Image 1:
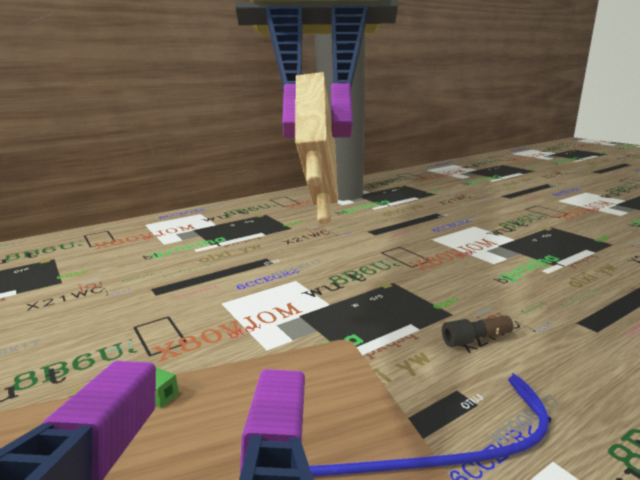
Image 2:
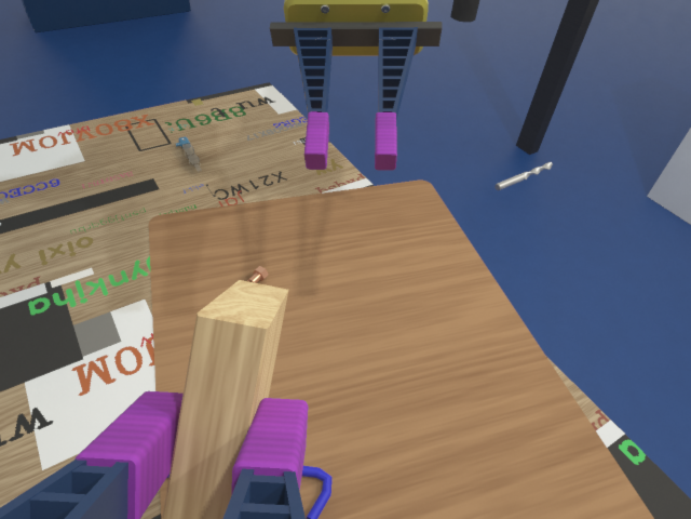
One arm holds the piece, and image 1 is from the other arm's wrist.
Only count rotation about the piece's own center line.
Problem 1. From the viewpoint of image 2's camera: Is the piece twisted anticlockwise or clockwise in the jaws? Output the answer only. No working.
Clockwise

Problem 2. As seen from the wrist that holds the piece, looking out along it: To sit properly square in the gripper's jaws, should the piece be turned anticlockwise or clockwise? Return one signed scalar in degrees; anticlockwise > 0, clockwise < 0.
8

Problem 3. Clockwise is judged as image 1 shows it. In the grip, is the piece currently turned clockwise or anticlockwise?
Anticlockwise

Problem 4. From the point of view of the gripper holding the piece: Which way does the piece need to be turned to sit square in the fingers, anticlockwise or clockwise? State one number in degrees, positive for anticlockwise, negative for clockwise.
8
